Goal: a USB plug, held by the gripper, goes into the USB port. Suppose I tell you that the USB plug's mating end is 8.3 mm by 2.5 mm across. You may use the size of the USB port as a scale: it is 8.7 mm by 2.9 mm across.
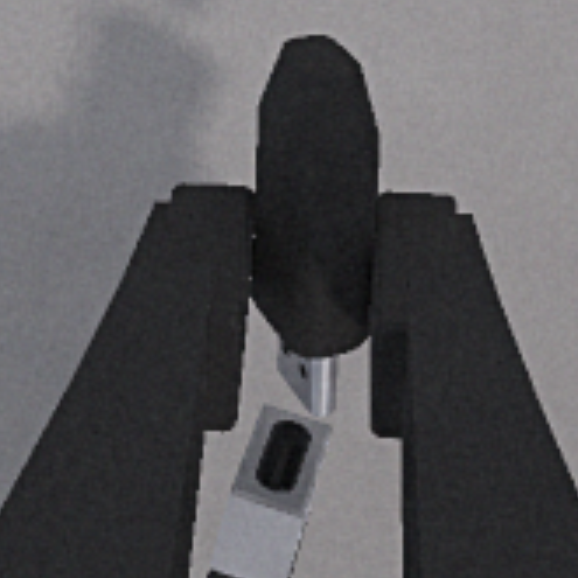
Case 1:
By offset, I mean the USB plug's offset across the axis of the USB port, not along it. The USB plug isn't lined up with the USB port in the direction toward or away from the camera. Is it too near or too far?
Too far
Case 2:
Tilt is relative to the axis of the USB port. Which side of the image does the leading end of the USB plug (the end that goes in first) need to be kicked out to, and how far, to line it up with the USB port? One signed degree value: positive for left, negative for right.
11°
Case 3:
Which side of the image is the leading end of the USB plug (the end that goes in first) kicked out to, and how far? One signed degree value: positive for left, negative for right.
-11°
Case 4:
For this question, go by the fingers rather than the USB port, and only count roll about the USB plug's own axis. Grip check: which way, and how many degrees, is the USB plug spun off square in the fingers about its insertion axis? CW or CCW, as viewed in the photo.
CCW 28°
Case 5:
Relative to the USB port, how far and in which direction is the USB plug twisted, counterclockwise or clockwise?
It's twisted 38° counterclockwise.
